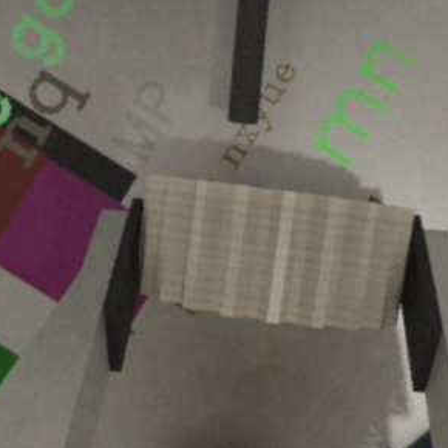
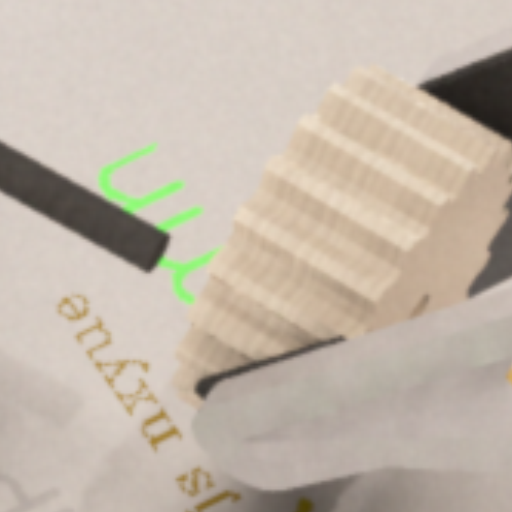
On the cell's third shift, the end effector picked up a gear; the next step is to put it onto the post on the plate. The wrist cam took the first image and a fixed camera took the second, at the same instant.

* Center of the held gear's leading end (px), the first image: (280, 192)
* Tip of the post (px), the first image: (242, 122)
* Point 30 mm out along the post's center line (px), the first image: (227, 291)
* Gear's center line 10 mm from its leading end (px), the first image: (272, 249)
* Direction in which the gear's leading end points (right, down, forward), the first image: [0.13, -0.99, -0.10]
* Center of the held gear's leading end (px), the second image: (278, 232)
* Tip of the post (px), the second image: (158, 253)
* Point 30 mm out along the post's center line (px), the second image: (375, 373)
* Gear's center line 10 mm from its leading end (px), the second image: (349, 274)
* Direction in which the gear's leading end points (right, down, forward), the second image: [-0.81, -0.50, 0.29]
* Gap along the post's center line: 11.6 mm
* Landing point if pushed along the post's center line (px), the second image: (194, 187)
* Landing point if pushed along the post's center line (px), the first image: (286, 123)

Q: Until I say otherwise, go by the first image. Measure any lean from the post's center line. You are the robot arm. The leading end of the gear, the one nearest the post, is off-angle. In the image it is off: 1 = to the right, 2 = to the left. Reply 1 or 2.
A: 1

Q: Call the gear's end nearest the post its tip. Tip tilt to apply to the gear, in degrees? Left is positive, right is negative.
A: +2°

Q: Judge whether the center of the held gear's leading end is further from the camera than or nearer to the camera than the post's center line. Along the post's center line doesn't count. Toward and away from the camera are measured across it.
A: Nearer

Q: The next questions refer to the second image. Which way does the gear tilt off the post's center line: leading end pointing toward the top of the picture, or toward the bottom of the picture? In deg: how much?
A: 2 degrees up
